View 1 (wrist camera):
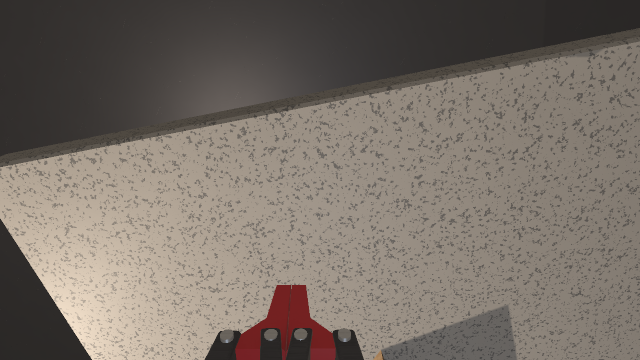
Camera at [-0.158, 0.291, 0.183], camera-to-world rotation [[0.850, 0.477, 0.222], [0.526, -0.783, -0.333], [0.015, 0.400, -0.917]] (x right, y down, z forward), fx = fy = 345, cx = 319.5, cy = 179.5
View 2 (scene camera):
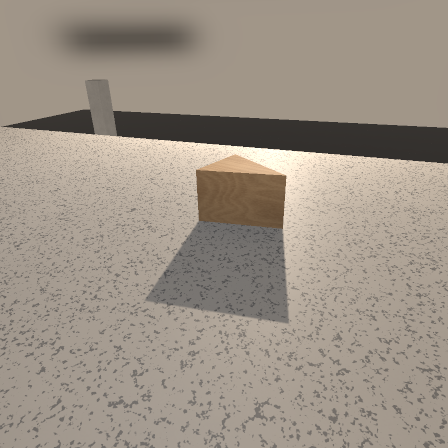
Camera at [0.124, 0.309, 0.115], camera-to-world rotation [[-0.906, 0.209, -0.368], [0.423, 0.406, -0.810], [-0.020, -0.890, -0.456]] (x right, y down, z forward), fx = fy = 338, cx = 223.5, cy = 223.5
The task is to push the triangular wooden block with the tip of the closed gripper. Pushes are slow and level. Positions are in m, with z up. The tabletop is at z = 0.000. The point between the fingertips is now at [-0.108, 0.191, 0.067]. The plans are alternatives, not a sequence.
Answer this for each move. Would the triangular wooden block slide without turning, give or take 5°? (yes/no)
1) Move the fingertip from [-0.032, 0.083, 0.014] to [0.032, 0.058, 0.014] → no
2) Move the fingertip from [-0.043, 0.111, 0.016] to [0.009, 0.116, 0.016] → no
